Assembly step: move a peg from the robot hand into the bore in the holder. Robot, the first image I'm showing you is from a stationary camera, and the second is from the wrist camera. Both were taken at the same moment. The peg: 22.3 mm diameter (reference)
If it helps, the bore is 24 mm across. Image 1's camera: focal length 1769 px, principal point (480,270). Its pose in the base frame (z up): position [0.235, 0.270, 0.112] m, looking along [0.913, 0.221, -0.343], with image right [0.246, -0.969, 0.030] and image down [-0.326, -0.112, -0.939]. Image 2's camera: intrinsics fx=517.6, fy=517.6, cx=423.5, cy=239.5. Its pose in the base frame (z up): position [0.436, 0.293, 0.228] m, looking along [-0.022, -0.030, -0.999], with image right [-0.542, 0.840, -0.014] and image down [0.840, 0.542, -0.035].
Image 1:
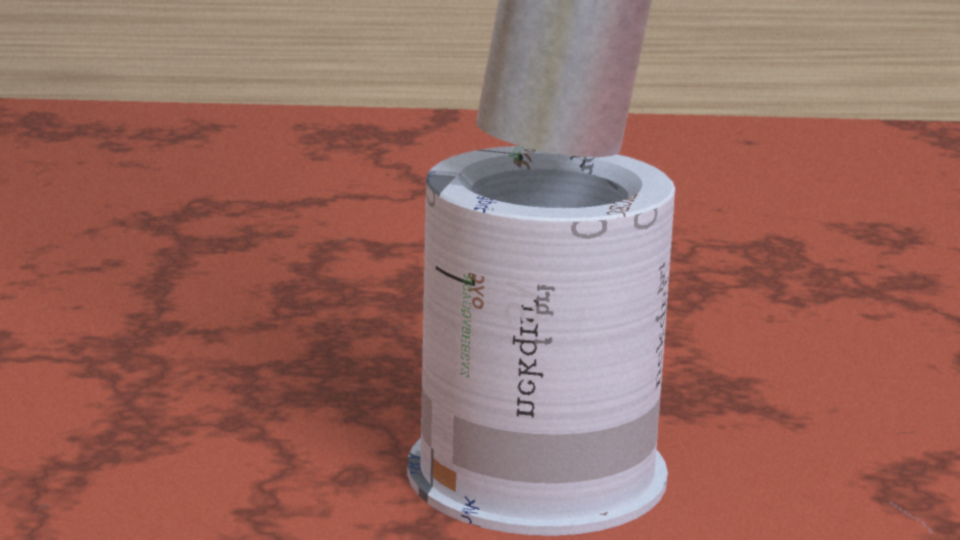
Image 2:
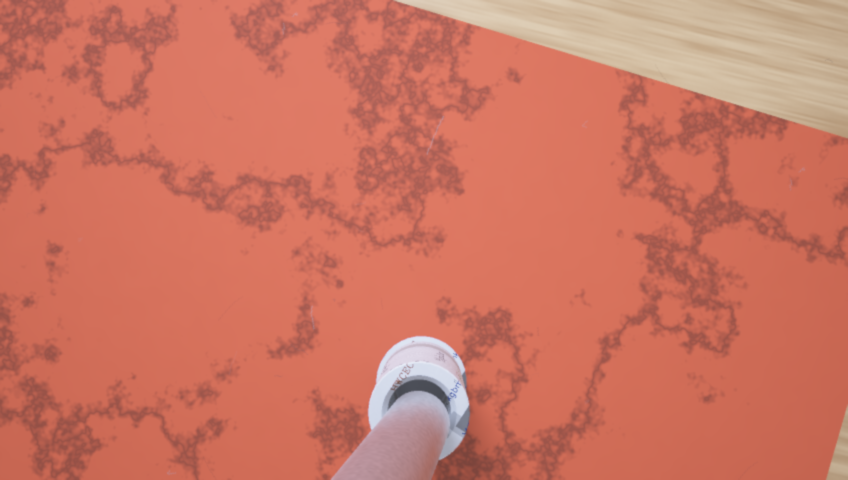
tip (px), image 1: (548,135)
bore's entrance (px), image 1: (550,179)
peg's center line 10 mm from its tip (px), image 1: (560,71)
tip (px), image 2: (419,422)
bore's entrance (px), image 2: (419,413)
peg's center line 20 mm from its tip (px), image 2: (407,441)
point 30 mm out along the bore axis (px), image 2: (416,441)
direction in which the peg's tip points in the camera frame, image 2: [0.17, 0.04, 0.98]
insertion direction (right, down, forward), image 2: [0.01, 0.03, 1.00]
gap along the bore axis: 7 mm
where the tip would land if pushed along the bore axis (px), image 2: (419,416)
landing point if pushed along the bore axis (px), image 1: (546,177)
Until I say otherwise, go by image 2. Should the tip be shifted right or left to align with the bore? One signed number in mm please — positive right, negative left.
0
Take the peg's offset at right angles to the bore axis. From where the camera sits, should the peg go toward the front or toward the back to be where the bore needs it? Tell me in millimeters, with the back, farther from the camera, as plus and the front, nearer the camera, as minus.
-1 mm
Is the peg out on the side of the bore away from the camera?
Yes
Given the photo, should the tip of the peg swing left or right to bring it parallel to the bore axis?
left
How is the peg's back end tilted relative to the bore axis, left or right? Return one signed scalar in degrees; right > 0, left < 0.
-9
